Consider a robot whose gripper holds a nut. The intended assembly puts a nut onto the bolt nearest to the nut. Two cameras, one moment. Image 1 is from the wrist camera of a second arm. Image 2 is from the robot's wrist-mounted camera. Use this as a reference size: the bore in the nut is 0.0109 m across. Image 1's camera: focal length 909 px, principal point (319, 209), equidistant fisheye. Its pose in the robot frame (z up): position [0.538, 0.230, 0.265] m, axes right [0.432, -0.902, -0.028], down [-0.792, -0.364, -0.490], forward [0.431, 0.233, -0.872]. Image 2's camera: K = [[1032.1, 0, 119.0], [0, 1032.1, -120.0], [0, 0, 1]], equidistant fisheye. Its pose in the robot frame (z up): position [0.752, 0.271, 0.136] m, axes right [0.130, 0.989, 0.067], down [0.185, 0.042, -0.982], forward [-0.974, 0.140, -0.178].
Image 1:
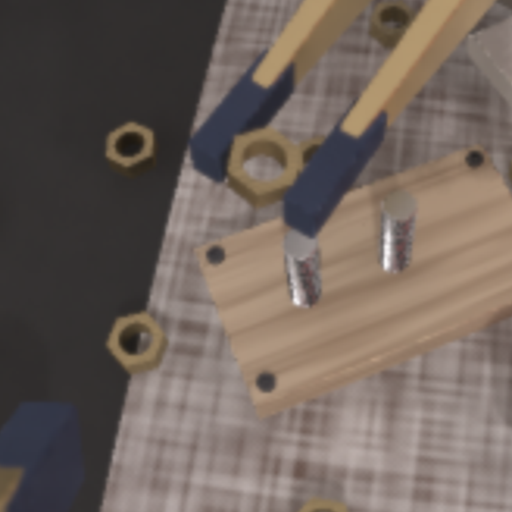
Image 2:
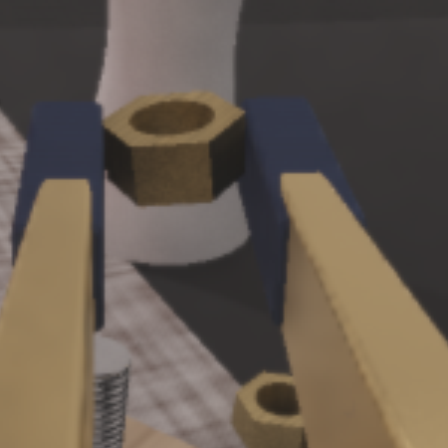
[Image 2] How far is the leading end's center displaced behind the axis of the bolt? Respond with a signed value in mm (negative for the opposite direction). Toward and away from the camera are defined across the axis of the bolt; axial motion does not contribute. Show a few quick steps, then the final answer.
Image 2: leading end at (177, 176), bolt at (96, 354)
Image 1: leading end at (262, 175), bolt at (300, 242)
Let g be the gap along the axis, d the offset away from image 2's camera, and s the offset to the right in image 2
s ≈ 8.7 mm
In image 2 it looks 23.8 mm out along the axis: 0.8 g + 0.6 d - 0.02 s = 23.8
In image 1 it looks 17.0 mm out along the axis: 0.46 g - 0.66 d + 0.6 s = 17.0
Solving: g = 28.5 mm, d = 2.0 mm
So: 2.0
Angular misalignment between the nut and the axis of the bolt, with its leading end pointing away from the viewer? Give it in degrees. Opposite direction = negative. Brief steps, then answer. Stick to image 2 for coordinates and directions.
If it were straight, the nut would be seen about 64° from end-on
It's seen about 63° from end-on
Its top leans 64 - 63 = 1° toward the viewer, so its leading end points away from the viewer
So: 1
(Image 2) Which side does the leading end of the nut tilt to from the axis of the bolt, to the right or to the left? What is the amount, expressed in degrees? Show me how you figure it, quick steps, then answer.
Leading end at (177, 176)
10 mm back along its center line: (170, 106)
If it were straight, that would be at (184, 106)
The difference has a component of 13.3 px to the left
At about 7.95 px/mm, that's 13.3 / 7.95 = 1.7 mm
Its top leans asin(1.7 / 10) = 10° that way, so its leading end points to the right
So: Right, 10°
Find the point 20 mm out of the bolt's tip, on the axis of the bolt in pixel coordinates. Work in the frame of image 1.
(297, 205)
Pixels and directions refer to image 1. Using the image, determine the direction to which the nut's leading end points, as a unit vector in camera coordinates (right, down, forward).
[-0.12, 0.41, 0.91]
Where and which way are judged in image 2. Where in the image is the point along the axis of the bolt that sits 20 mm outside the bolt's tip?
(105, 233)
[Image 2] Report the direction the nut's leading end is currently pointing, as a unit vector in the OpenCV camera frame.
[0.10, 0.98, 0.18]
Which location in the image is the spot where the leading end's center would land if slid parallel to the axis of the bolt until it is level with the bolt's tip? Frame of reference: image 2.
(159, 351)
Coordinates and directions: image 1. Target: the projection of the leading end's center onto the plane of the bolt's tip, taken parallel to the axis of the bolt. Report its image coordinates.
(270, 230)
